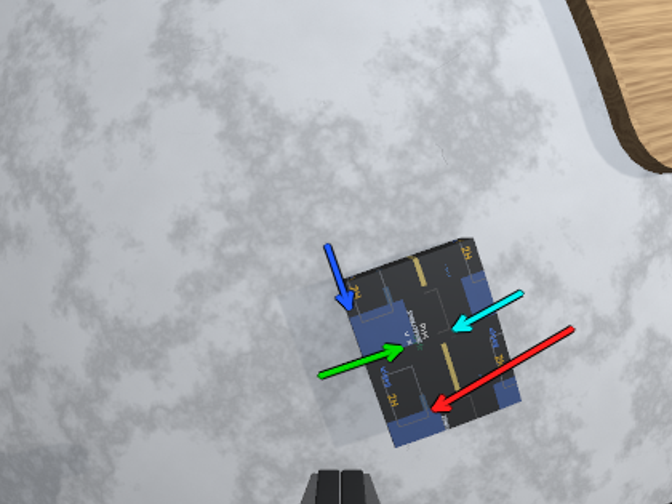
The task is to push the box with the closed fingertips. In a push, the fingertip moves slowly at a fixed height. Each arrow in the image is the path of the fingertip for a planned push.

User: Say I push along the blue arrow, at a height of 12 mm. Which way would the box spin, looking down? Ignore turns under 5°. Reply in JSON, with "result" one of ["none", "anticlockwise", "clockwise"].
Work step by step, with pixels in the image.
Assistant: The push goes from [327, 246] to [349, 307].
In the image, it goes mostly down.
The center of mass is at [429, 341].
The push's line passes left of the center of mass.
Pushing down, left of the center of mass, turns it counterclockwise.
Answer: {"result": "anticlockwise"}
